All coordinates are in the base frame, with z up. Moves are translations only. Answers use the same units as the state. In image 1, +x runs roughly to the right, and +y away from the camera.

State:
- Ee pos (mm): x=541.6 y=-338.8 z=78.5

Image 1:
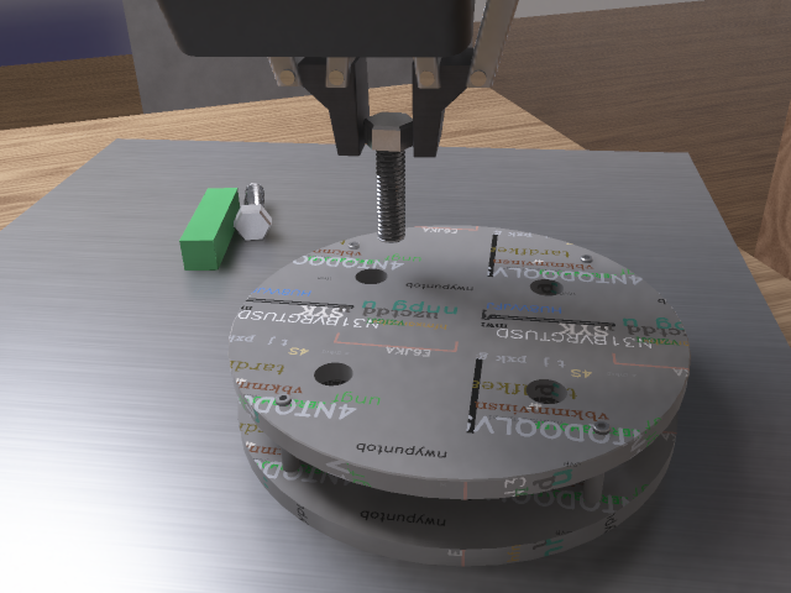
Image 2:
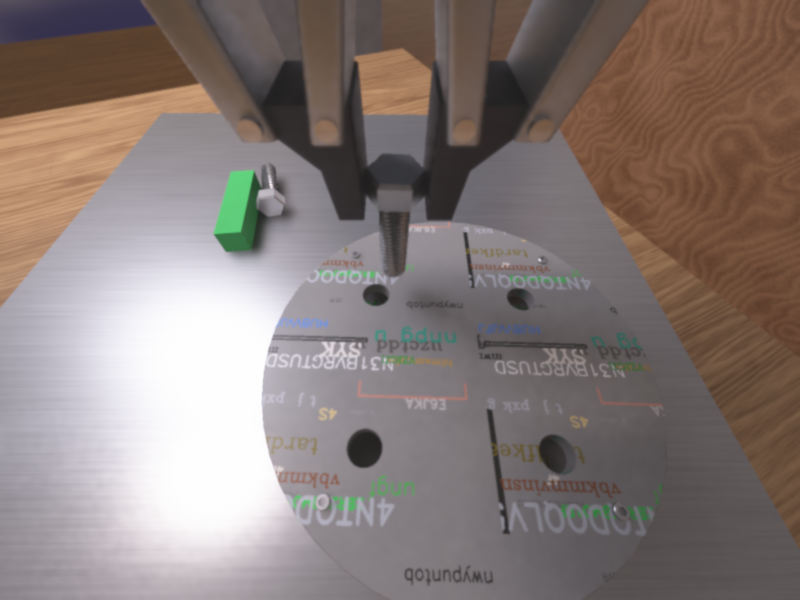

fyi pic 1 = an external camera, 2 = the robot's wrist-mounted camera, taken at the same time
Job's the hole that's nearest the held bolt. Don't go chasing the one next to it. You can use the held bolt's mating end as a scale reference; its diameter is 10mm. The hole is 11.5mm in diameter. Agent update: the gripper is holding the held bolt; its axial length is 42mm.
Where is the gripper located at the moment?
x=541.6 y=-338.8 z=78.5

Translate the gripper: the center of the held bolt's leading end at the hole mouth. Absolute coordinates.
x=534.1 y=-339.7 z=64.0
